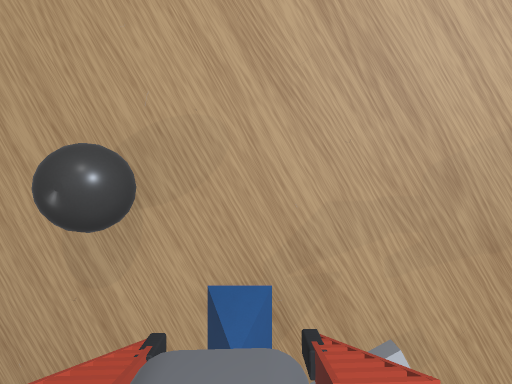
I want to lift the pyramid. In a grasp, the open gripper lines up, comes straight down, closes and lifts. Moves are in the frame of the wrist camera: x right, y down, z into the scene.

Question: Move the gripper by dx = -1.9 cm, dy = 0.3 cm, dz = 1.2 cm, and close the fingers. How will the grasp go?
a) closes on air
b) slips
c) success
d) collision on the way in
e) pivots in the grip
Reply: c
